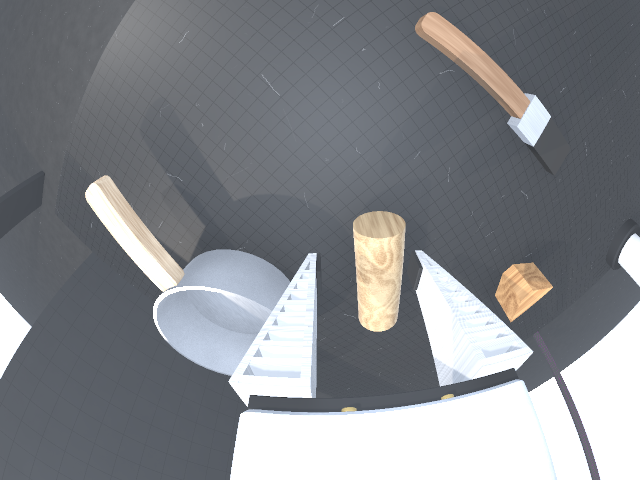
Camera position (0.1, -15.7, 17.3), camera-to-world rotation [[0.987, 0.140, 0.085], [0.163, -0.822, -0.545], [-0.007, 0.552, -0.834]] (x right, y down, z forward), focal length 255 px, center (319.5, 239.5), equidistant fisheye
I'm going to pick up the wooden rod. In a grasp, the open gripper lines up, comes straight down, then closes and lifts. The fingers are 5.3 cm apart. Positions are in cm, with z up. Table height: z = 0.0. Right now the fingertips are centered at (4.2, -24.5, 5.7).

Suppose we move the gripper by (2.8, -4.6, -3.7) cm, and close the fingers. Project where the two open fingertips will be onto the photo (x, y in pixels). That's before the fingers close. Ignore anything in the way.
(345, 283) and (407, 280)

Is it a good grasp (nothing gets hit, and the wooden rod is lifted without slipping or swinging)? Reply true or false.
true
